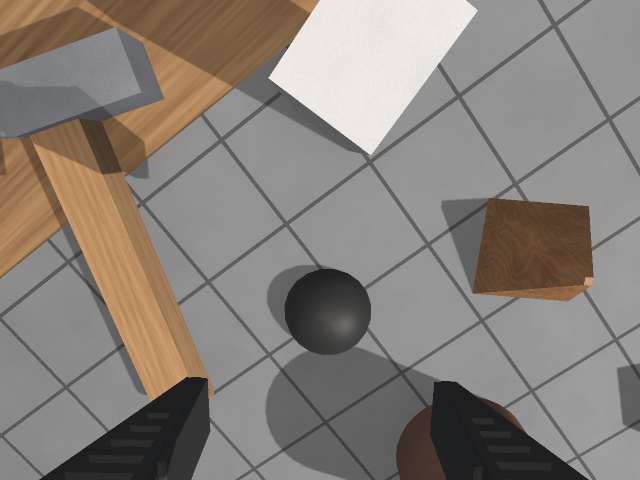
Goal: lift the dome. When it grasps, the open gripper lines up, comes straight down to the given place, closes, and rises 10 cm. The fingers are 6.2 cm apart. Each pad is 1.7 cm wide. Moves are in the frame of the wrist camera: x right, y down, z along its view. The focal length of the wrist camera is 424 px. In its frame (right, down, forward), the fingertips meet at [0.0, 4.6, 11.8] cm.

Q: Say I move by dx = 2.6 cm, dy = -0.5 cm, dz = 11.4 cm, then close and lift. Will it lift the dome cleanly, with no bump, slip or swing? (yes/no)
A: no
